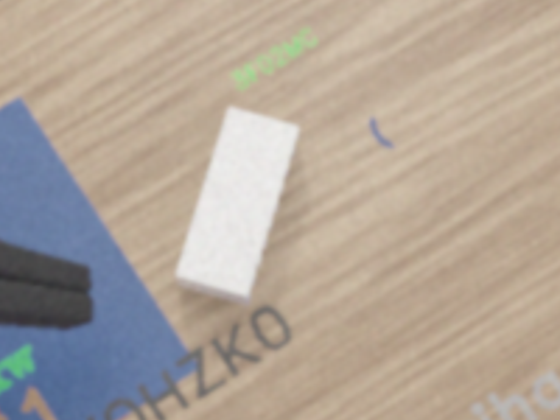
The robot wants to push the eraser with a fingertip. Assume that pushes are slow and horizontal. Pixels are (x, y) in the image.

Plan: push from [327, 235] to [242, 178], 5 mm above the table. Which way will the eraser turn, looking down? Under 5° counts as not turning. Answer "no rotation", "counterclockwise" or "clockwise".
counterclockwise
